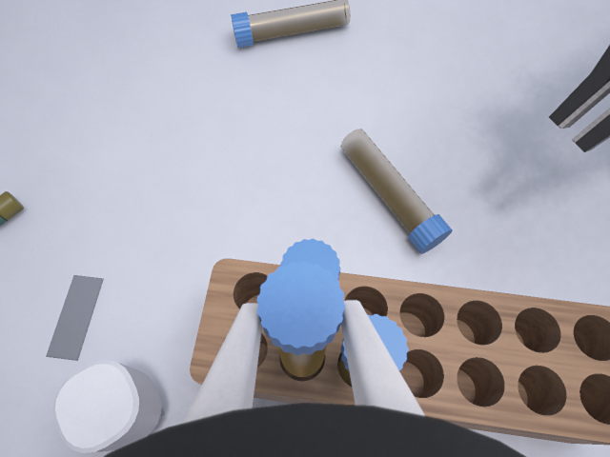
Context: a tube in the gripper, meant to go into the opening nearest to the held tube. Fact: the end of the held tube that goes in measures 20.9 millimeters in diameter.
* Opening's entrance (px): (302, 356)
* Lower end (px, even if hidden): (302, 355)
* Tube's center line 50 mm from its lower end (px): (301, 335)
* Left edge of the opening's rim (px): (279, 356)
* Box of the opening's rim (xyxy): [279, 333, 325, 381]
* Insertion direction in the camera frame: [0.01, 0.41, 0.91]
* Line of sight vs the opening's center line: 8°
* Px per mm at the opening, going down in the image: 2.0
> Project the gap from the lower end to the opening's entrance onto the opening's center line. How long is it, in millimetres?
Hard to tell from nearly end-on: probably 0 to 22 mm. A side view would settle it.
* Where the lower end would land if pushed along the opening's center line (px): (302, 358)
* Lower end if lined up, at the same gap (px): (302, 353)
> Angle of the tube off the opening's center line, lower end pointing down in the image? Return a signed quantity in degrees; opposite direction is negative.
0
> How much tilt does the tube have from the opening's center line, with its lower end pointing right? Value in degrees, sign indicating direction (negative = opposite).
0
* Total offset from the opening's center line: 1 mm
